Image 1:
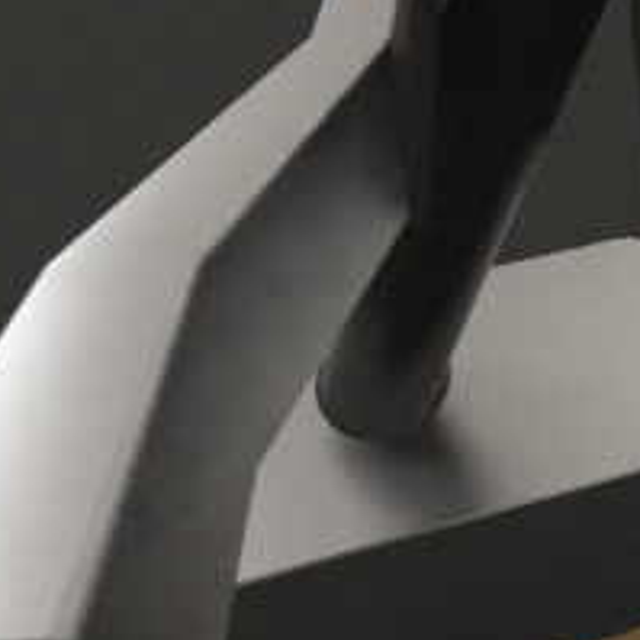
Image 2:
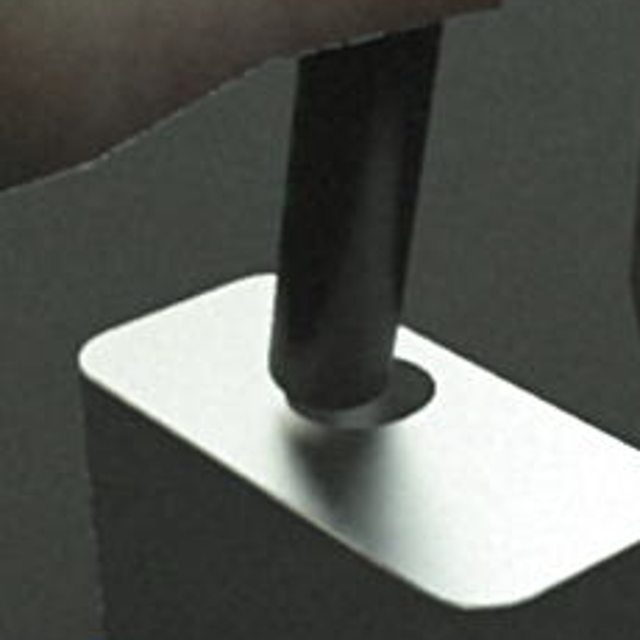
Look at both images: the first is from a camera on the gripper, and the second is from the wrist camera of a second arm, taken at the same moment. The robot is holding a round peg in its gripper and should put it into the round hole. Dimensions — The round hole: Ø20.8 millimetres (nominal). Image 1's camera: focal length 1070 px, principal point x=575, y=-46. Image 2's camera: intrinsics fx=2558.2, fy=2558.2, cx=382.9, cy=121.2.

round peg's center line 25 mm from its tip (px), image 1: x=418, y=278

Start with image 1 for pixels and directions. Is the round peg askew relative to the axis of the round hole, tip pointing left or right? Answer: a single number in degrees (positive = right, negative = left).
-17
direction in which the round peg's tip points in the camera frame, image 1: [-0.32, 0.79, 0.53]
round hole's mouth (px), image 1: x=383, y=377
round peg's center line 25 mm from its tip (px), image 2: x=347, y=226
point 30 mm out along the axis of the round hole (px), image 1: x=364, y=248
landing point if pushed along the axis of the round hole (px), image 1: x=380, y=403

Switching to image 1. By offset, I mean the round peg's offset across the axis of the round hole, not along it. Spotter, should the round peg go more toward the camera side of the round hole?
No
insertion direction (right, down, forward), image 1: [-0.01, 0.82, 0.58]
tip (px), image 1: x=377, y=384
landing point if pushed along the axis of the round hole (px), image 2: x=331, y=397
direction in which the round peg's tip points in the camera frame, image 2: [-0.10, 0.77, 0.63]

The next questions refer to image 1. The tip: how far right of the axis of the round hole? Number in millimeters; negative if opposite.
-1
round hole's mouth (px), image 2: x=360, y=389
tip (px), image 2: x=329, y=365
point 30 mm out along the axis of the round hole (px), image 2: x=351, y=187

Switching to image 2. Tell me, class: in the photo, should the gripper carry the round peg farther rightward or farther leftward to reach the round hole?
It should carry it farther rightward.

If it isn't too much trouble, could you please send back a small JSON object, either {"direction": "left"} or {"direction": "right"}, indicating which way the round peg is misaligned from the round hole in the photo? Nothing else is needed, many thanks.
{"direction": "left"}
